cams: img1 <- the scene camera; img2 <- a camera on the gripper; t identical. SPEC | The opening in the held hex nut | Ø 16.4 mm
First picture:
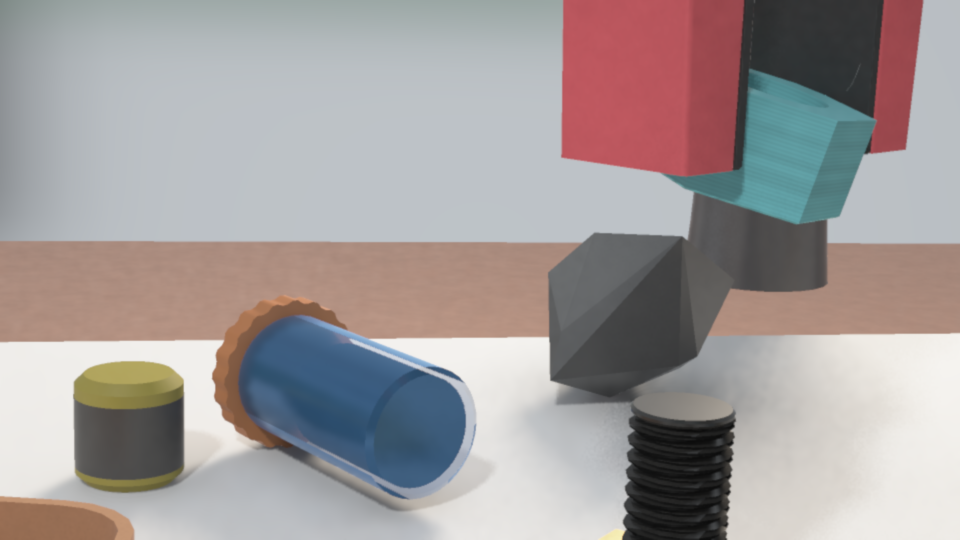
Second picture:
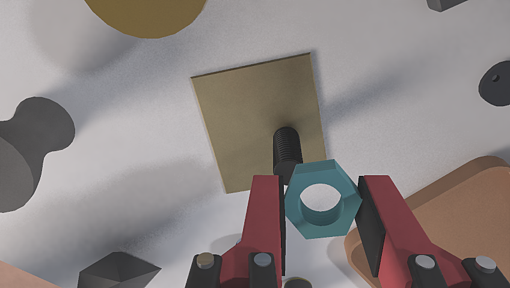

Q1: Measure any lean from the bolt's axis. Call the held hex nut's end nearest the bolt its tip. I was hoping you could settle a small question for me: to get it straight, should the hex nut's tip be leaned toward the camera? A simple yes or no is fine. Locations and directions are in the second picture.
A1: Yes
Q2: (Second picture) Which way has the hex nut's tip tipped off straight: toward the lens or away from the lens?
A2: Away from the lens, by 15°.
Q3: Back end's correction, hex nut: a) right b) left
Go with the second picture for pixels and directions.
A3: a
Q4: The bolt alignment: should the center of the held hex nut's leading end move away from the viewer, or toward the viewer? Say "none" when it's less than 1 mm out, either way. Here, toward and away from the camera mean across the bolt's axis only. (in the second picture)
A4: Away
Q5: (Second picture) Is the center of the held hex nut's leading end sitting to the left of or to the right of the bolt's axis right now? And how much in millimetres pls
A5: Right, 12.6 mm
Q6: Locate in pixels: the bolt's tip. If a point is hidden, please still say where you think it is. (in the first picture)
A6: [683, 405]
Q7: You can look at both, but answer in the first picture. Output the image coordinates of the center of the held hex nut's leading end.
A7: [731, 184]
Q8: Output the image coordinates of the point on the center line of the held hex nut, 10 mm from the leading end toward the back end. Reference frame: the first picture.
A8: [757, 112]
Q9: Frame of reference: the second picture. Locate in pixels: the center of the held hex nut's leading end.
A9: [320, 192]
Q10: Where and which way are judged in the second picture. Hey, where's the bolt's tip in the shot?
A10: [288, 173]
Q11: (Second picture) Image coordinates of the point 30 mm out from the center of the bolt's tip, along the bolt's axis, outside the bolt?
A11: [291, 210]
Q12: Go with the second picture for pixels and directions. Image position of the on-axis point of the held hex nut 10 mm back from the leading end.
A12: [320, 201]
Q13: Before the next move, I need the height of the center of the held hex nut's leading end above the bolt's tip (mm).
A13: 35.1 mm
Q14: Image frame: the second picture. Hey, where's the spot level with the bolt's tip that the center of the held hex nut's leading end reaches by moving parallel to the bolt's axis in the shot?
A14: [311, 150]
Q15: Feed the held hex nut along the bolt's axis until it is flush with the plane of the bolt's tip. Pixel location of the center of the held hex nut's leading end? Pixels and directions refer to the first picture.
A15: [713, 441]
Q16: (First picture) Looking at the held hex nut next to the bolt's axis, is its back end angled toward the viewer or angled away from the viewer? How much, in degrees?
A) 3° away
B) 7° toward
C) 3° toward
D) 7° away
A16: C
